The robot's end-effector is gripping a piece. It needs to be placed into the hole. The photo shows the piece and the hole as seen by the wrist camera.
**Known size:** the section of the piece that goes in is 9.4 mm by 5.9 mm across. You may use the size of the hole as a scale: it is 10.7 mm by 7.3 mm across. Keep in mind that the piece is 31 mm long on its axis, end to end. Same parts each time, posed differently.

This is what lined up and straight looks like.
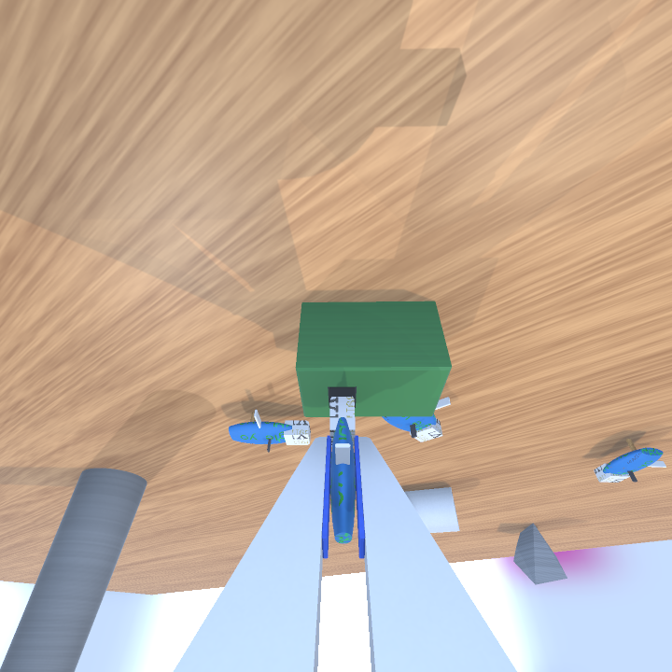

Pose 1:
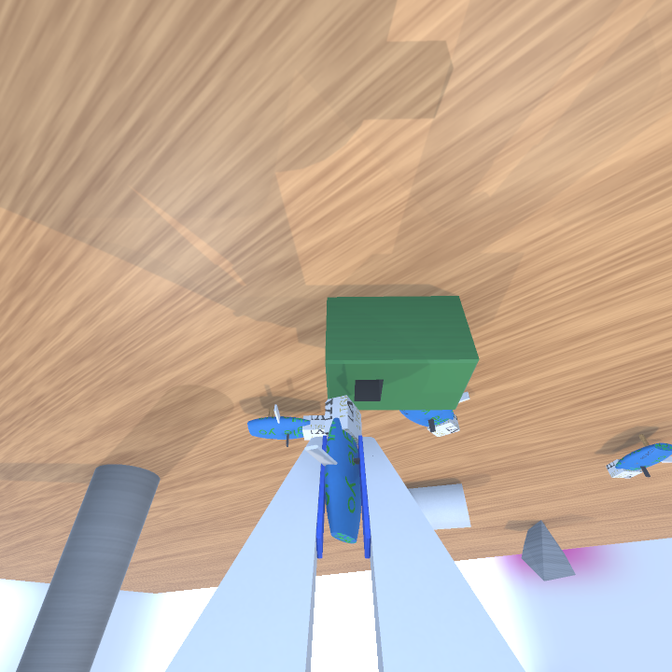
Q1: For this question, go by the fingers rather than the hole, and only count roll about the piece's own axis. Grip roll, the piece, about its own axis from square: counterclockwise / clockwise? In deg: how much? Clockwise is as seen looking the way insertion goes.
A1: Counterclockwise, 23 deg
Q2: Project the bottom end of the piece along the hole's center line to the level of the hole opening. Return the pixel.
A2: [343, 391]

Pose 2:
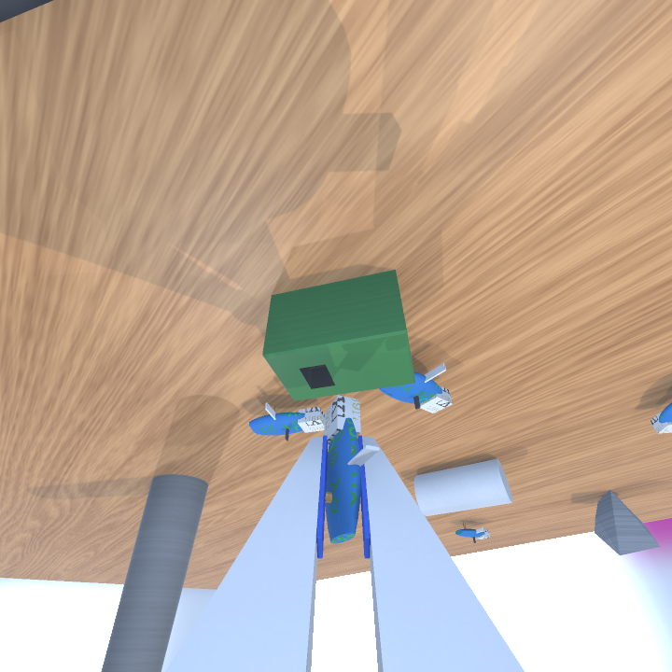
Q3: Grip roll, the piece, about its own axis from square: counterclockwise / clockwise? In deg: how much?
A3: Clockwise, 22 deg
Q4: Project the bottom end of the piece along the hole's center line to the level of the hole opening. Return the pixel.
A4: [340, 375]

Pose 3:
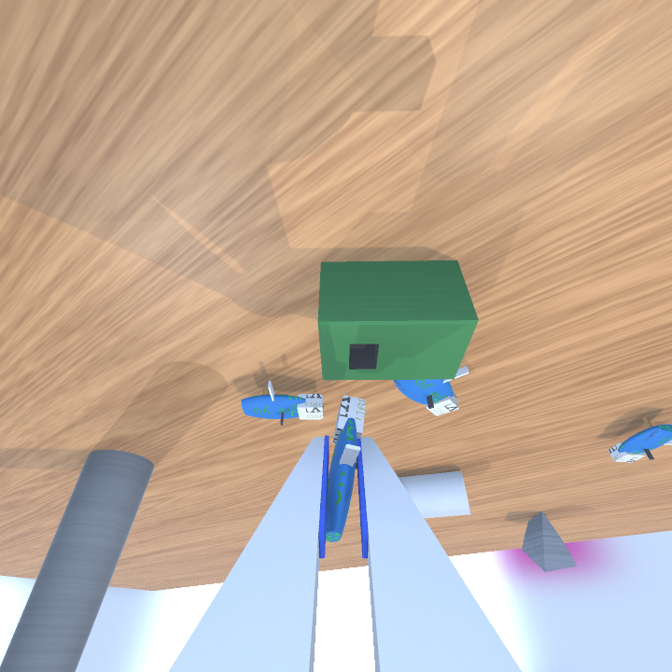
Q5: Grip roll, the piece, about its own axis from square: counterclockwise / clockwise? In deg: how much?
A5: Clockwise, 9 deg
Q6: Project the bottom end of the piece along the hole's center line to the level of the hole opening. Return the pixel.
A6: [350, 376]

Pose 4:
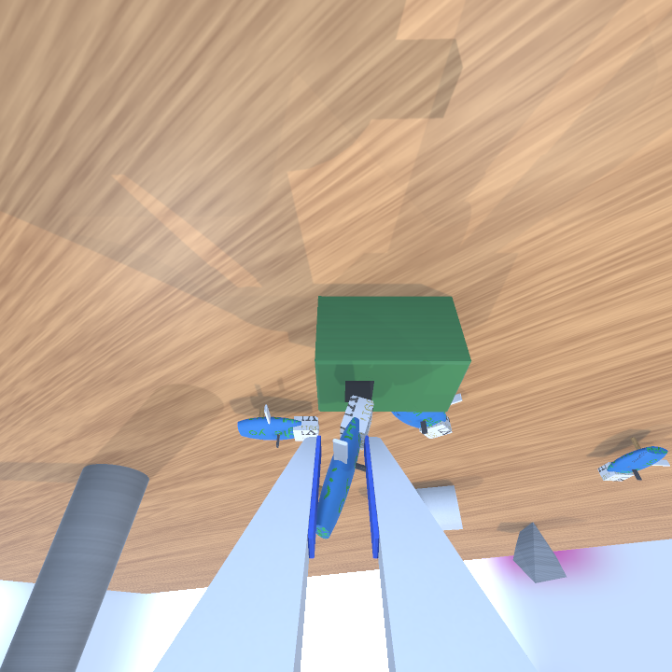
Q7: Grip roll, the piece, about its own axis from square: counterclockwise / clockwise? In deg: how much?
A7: 0 deg
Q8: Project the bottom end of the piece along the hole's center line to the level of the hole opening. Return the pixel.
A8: [361, 394]

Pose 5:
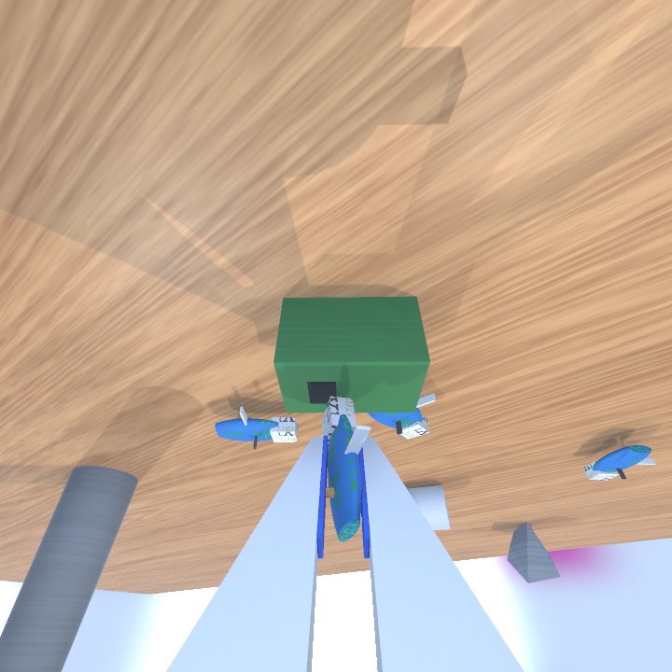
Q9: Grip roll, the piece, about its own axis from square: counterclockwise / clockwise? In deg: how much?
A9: Clockwise, 15 deg
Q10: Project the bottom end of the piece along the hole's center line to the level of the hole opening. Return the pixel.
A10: [336, 398]

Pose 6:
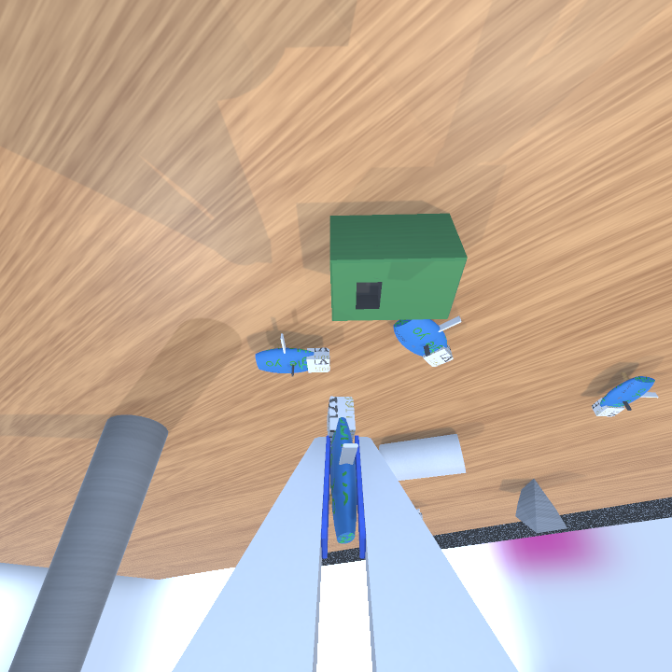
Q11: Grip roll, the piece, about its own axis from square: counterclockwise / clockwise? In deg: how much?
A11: Clockwise, 5 deg
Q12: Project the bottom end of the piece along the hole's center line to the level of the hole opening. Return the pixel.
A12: [338, 318]

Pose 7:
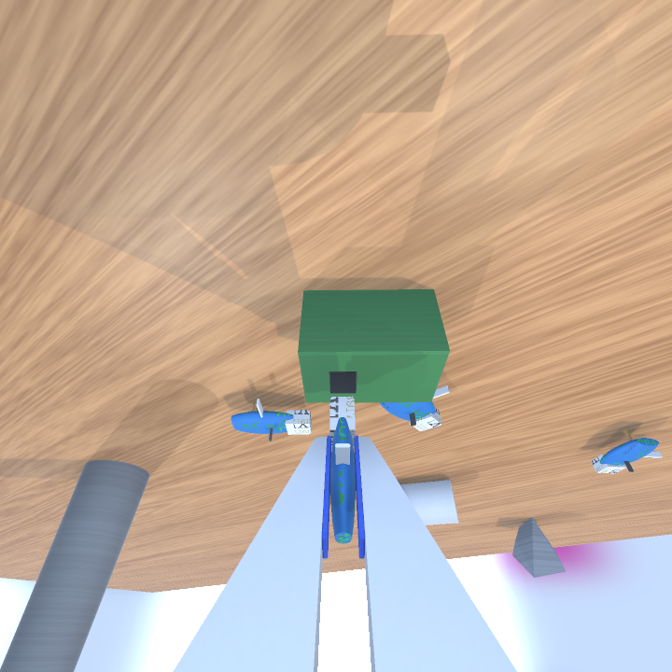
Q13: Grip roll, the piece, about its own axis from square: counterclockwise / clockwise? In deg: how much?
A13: 0 deg
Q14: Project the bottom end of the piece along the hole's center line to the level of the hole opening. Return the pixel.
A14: [342, 384]
